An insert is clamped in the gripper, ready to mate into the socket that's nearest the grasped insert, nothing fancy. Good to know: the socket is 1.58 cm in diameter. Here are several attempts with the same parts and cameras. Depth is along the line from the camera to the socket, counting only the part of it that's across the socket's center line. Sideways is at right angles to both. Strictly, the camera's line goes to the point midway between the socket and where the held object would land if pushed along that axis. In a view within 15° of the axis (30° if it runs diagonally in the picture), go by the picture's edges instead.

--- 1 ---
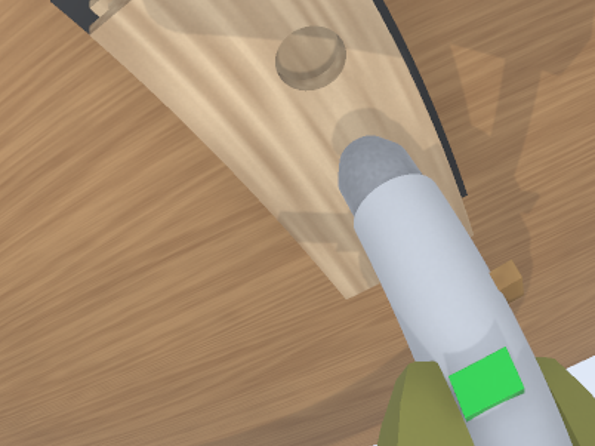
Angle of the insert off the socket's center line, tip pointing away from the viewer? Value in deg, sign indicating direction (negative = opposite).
-4
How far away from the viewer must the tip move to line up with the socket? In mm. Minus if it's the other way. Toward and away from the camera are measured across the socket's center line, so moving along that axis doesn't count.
-12.1
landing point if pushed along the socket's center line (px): (331, 100)

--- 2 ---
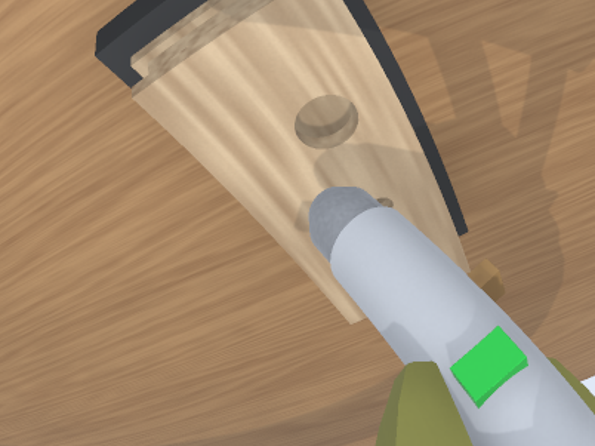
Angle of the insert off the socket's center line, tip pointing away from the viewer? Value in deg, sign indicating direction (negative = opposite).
7
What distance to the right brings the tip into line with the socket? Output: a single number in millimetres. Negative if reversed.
6.7
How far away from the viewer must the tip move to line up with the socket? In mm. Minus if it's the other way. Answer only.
-2.1
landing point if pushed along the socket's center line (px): (304, 139)
